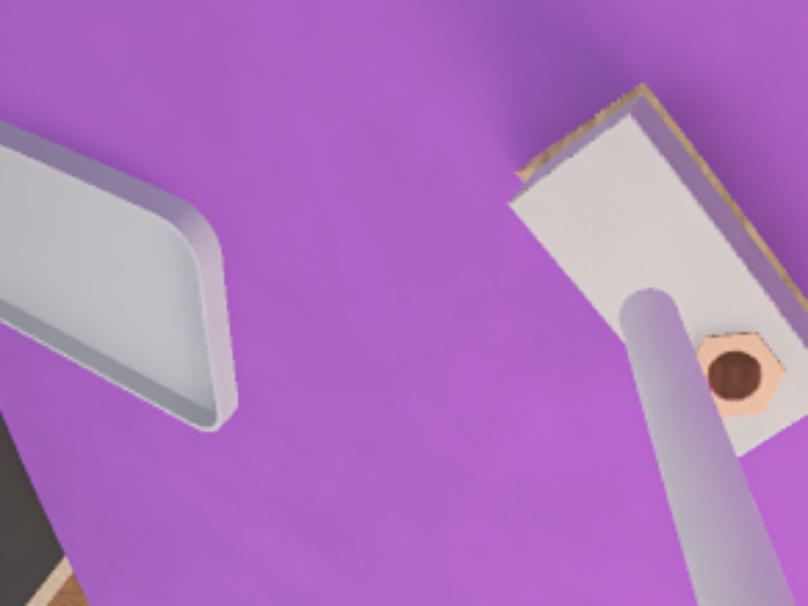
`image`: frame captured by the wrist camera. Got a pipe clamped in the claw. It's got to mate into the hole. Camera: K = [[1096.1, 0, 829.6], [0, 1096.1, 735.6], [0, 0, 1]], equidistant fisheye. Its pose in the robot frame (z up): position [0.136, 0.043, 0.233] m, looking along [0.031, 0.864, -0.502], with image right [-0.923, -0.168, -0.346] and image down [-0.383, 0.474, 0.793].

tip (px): (648, 315)
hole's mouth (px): (734, 376)
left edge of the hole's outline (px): (707, 374)
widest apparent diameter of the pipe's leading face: 60 px
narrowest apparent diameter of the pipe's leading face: 53 px
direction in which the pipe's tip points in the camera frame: [-0.26, -0.69, 0.67]
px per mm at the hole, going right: 4.1
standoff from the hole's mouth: 0.0361 m
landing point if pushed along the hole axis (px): (659, 266)
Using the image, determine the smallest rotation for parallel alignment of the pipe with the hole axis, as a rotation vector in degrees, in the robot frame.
[1, 11, 5]
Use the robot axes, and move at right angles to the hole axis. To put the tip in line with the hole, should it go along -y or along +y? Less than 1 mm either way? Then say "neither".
+y
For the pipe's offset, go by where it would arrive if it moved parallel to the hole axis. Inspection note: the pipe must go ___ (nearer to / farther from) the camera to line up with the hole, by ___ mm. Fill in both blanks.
Farther from, 27.0 mm
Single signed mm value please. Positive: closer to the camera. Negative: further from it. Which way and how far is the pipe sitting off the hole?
27.0
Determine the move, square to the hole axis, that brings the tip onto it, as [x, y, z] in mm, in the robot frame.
[-22.7, 25.0, 1.0]
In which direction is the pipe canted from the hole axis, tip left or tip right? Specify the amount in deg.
left, 11 deg
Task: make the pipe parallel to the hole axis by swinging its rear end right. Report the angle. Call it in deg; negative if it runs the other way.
-11
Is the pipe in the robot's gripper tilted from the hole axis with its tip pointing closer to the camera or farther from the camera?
closer
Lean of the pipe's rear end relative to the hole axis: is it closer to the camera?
no
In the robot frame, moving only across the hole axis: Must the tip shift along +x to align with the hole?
no
